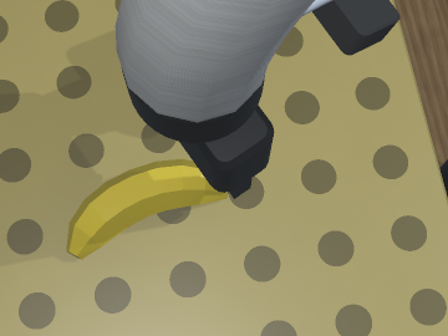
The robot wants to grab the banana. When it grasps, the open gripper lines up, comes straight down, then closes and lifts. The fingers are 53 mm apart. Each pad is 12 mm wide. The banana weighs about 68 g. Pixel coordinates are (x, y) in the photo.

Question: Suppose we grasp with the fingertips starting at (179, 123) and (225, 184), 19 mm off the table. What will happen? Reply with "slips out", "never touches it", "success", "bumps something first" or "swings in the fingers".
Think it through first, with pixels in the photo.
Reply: Way in: clear.
The fingers overlap it by 5 mm from their tips.
They meet a corner or a slope.
That's too steep for friction to hold.
Answer: slips out
